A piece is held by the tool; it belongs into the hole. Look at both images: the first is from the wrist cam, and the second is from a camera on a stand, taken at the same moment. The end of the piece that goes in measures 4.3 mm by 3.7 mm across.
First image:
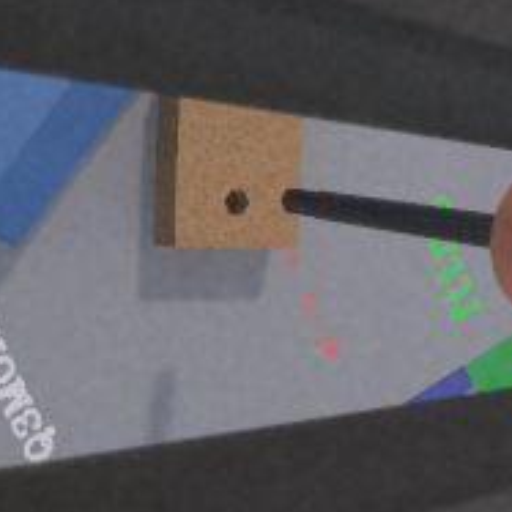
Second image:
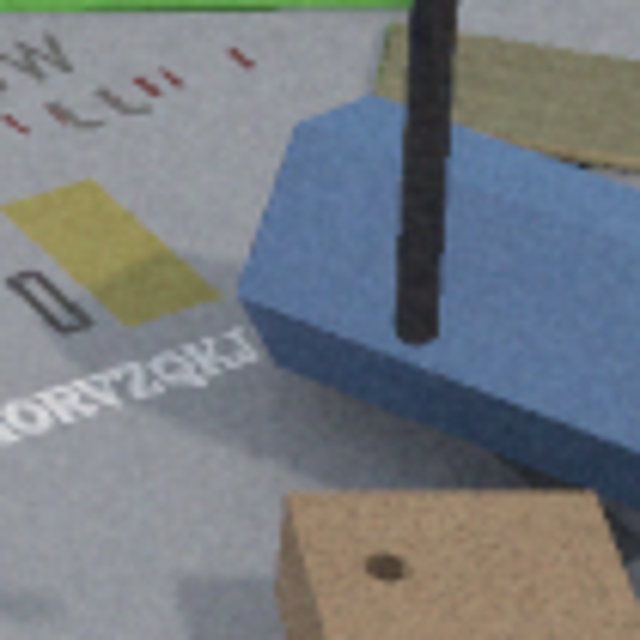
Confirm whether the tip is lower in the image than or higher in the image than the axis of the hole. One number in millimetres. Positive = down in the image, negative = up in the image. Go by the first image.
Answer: 0
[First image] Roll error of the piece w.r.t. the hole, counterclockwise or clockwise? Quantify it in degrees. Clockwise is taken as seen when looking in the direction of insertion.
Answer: Unclear from this view: probably between 11 degrees clockwise and 18 degrees counterclockwise. I'd look again from closer, or from another side.
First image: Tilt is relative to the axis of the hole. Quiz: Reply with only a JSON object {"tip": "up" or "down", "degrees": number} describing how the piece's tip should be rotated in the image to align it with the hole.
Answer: {"tip": "down", "degrees": 4}
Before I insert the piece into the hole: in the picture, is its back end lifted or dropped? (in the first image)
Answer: Dropped
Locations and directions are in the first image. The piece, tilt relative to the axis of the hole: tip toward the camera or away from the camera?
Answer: Toward
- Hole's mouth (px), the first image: (236, 202)
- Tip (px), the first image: (291, 200)
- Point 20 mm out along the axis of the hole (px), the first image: (280, 202)
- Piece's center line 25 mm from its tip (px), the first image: (367, 212)
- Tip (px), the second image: (415, 335)
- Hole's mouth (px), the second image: (386, 566)
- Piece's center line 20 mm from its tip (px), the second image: (425, 163)
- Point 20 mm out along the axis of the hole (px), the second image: (407, 397)
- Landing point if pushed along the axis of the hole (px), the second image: (388, 561)
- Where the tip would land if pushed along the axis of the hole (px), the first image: (232, 200)
